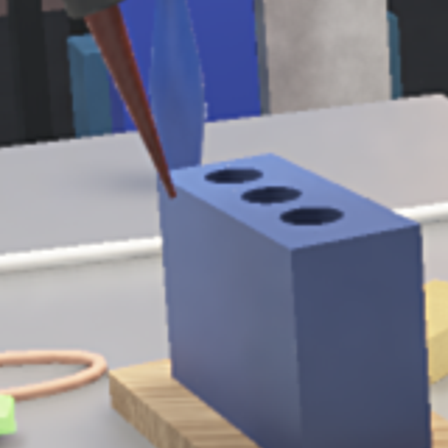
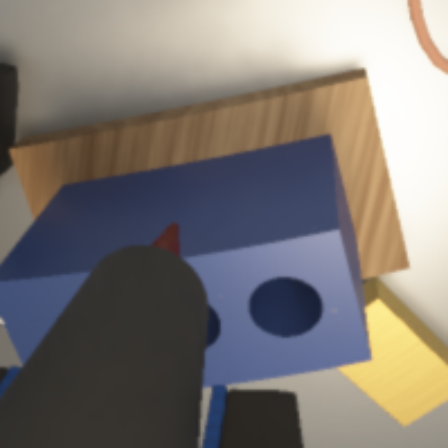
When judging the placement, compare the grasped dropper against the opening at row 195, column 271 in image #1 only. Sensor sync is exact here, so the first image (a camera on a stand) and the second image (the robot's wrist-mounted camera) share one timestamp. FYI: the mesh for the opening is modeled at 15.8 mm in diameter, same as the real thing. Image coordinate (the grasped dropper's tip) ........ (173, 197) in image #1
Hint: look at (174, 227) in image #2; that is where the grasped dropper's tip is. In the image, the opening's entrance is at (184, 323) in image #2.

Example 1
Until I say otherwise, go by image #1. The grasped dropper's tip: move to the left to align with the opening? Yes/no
no
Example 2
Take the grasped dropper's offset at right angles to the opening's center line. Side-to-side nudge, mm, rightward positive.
25 mm
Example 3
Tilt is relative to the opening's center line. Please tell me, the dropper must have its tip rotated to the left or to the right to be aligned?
To the left.
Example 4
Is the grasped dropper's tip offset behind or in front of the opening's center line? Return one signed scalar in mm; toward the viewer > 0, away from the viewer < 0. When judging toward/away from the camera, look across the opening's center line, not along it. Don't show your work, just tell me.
5
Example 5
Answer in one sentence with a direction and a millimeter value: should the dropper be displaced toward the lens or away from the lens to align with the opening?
It should be displaced 5 mm away from the lens.
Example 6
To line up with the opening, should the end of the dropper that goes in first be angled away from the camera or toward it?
away
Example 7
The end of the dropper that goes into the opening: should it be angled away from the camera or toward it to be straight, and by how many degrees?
Away from the camera, 4°
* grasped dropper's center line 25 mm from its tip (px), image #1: (138, 107)
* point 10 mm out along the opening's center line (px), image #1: (268, 157)
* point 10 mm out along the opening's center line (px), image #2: (177, 350)
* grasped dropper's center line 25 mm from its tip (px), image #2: (163, 255)
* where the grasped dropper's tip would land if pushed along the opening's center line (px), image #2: (176, 222)
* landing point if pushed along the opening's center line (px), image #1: (173, 206)
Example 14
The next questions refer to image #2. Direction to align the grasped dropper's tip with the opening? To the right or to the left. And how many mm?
right, 8 mm
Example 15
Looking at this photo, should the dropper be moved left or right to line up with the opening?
It should be moved right.
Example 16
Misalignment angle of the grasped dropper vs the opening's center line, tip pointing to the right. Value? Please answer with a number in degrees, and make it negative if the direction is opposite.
-1
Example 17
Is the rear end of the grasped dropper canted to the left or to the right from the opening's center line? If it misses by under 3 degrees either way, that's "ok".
ok
